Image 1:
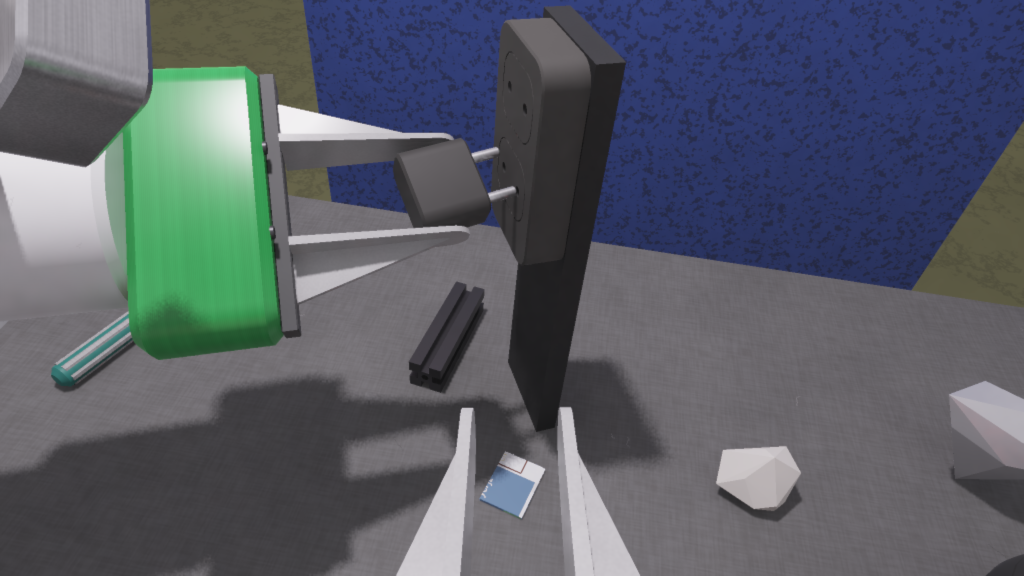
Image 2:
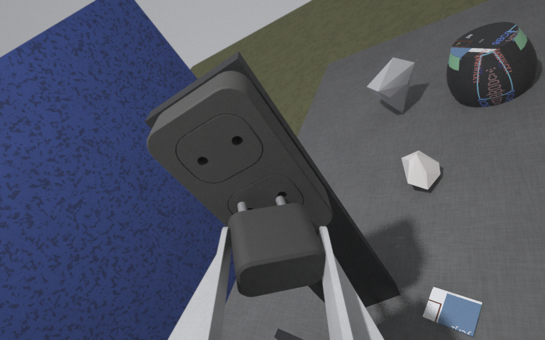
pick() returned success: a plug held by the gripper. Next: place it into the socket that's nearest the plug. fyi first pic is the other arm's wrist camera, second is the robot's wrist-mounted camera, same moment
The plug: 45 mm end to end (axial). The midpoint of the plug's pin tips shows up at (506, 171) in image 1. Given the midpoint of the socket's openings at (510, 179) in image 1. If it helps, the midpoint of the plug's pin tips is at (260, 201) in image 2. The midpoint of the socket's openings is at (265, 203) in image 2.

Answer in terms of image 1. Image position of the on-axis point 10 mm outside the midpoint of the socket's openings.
(488, 181)

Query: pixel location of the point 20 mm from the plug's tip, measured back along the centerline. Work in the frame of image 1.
(463, 183)

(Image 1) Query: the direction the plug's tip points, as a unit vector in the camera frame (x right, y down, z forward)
[0.89, -0.31, 0.33]

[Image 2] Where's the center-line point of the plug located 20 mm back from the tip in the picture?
(269, 230)

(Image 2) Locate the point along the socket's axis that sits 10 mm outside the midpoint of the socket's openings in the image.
(266, 217)

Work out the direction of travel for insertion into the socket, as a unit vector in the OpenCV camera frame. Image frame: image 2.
[-0.05, -0.59, 0.81]

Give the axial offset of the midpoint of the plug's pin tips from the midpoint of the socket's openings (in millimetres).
2.0

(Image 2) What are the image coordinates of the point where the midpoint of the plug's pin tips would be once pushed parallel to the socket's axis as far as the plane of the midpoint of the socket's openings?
(260, 198)

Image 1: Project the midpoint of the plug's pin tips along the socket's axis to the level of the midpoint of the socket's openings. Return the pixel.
(510, 170)

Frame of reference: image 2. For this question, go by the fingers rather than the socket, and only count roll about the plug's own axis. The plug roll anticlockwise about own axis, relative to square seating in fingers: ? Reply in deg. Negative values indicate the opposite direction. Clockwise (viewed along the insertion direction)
0

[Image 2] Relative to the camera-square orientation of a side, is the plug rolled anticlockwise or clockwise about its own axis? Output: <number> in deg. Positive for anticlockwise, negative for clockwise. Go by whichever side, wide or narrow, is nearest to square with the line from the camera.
-11

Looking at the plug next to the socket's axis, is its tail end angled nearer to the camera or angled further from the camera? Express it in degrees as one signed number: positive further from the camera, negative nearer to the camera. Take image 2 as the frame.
-1

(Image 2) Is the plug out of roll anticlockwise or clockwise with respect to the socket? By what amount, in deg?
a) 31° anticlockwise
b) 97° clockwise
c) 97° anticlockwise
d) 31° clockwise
d

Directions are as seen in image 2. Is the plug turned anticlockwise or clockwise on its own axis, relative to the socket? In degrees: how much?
31° clockwise

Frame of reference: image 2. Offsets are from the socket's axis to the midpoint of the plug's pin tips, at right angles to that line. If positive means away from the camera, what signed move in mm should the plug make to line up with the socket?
+3.3 mm

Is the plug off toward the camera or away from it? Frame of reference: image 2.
toward

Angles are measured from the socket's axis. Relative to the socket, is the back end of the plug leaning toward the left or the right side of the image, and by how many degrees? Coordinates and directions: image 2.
Toward the right side, 10 degrees

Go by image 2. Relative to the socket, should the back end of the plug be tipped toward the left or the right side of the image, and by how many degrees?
Toward the left side, 10 degrees
